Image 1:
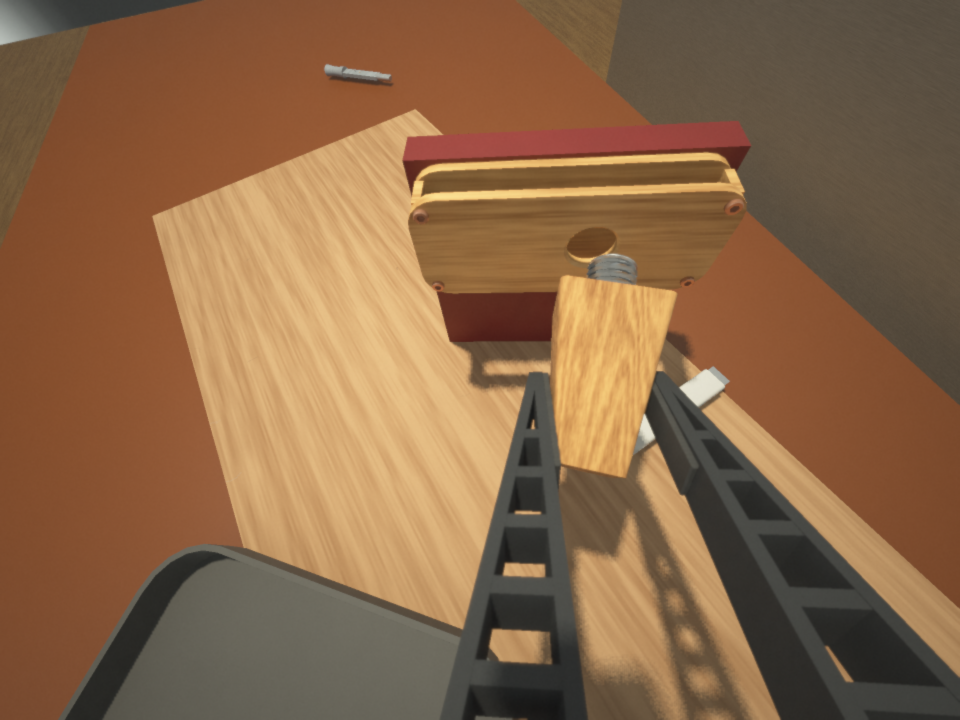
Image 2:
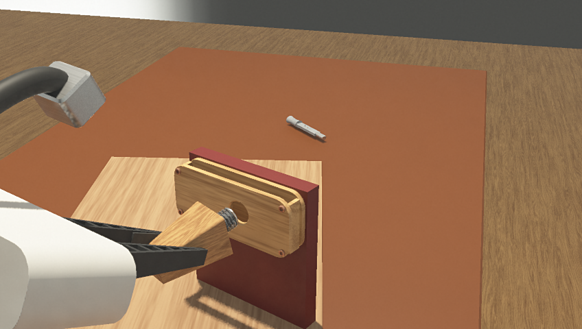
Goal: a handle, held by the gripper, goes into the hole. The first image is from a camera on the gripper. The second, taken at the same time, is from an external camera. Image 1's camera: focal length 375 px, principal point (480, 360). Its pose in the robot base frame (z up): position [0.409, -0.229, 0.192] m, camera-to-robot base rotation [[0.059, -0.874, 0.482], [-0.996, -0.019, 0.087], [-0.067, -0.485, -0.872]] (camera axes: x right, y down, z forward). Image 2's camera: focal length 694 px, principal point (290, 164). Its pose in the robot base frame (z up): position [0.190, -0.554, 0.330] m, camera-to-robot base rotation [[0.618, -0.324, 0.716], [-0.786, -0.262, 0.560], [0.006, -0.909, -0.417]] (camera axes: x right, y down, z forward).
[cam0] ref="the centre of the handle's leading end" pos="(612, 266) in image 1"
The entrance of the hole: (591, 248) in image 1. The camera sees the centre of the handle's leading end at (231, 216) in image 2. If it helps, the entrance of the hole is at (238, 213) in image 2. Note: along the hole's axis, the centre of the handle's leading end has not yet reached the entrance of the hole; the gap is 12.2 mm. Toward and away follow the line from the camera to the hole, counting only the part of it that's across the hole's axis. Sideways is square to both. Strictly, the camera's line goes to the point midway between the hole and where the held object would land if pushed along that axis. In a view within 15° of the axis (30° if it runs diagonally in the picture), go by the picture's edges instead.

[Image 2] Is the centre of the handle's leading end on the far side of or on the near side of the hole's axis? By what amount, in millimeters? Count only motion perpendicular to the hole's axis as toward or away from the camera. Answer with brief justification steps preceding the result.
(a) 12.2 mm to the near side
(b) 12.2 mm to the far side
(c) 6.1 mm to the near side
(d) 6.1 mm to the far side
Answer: Image 2: tip at (231, 216), hole at (238, 213)
Image 1: tip at (612, 266), hole at (591, 248)
Let g be the gap along the axis, d the offset away from image 2's camera, and s the offset downward in image 2
s ≈ -0.1 mm
In image 2 it looks 5.1 mm out along the axis: 0.75 g + 0.66 d = 5.1
In image 1 it looks 5.6 mm across the axis (right is positive): -0.92 d + 0.39 s = 5.6
Solving: g = 12.2 mm, d = -6.1 mm
=> c

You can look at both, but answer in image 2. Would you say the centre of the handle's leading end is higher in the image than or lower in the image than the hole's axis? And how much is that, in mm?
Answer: Higher, 0.1 mm

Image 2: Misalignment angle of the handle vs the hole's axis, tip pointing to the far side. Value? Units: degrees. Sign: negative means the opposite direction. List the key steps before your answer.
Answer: Tip at (231, 216)
30 mm back along its center line: (197, 238)
If it were straight, that would be at (201, 234)
The difference has a component of 8.0 px to the far side
At about 0.92 px/mm, that's 8.0 / 0.92 = 8.7 mm
Its tail end leans asin(8.7 / 30) = 17° that way, so its tip points to the near side
=> -17
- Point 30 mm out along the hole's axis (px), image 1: (602, 318)
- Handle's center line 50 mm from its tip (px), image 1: (590, 414)
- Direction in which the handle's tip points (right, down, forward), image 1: [0.22, -0.94, 0.26]
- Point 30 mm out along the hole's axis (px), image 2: (209, 229)
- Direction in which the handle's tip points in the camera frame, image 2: [0.74, -0.46, 0.50]
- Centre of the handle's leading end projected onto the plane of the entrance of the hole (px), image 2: (243, 210)
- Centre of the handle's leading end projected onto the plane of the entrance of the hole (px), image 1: (607, 239)

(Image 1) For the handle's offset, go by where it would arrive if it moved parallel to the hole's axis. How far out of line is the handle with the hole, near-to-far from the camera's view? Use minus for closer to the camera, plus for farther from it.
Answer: -2.3 mm

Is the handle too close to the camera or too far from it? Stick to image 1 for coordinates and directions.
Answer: Too close

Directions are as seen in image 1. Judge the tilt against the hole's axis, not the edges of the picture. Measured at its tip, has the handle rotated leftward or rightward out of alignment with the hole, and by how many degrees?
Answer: Rightward, 15°

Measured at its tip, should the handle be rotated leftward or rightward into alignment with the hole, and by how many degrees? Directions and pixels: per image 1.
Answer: Leftward, 15°

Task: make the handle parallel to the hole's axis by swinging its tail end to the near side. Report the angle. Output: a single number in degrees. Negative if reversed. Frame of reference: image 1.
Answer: +8

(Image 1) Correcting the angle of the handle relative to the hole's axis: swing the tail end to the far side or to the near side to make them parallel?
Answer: Near side
